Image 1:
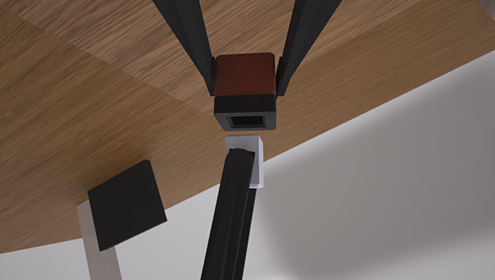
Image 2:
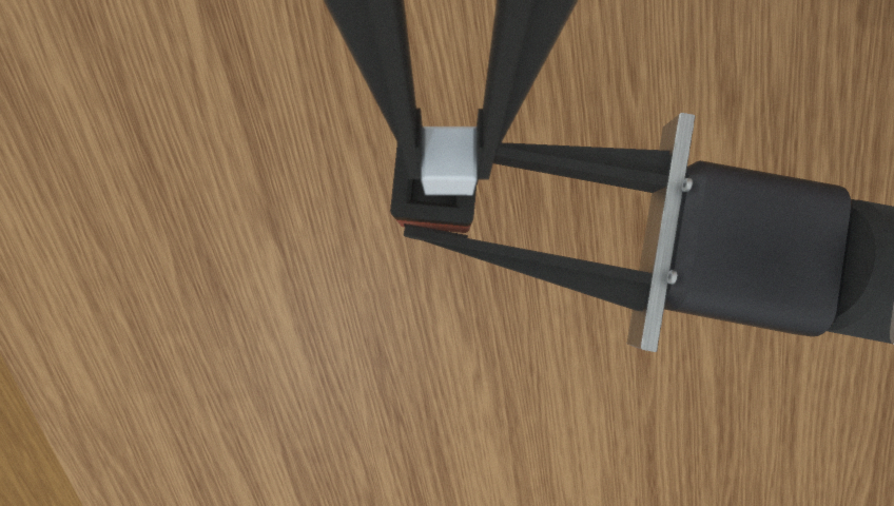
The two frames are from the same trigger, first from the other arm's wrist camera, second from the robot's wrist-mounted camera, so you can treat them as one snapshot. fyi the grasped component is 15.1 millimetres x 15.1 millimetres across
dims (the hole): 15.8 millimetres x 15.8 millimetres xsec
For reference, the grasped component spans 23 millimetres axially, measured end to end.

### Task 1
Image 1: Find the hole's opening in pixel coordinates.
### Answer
[247, 122]

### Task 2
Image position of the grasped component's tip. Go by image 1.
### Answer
[245, 138]

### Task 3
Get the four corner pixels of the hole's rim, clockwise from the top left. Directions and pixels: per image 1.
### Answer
[229, 117], [262, 116], [263, 126], [233, 127]

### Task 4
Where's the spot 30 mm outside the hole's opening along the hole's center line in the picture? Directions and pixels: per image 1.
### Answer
[247, 182]

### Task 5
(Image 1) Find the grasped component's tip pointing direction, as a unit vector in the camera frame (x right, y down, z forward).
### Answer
[0.00, -0.97, 0.25]

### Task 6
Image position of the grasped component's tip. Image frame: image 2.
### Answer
[449, 172]

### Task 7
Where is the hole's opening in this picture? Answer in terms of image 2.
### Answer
[435, 178]

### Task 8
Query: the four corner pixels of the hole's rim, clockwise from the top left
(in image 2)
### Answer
[414, 154], [460, 158], [456, 203], [410, 199]

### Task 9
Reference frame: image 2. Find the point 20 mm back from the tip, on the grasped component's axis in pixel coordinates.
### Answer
[449, 155]

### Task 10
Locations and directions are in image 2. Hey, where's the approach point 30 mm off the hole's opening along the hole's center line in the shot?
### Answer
[432, 155]

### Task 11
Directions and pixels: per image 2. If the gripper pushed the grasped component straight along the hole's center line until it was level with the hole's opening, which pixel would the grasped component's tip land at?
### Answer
[449, 178]

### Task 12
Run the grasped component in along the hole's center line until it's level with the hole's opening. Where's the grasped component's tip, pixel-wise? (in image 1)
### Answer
[245, 119]

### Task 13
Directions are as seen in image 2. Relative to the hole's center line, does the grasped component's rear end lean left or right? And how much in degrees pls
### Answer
0.0°

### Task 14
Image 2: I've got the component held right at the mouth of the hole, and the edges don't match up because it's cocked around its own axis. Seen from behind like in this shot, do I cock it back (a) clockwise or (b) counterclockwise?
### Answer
a

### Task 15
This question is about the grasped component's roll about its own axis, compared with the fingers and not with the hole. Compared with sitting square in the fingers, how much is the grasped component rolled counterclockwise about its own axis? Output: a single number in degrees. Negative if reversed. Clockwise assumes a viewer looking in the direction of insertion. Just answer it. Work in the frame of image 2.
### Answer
0.0

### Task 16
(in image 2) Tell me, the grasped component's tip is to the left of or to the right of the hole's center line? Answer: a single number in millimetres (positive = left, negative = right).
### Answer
-4.7

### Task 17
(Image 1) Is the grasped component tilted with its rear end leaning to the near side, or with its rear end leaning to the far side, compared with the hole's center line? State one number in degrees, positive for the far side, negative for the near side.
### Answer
0.0

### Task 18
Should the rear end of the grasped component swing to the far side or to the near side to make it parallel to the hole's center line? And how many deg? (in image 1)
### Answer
0.0°
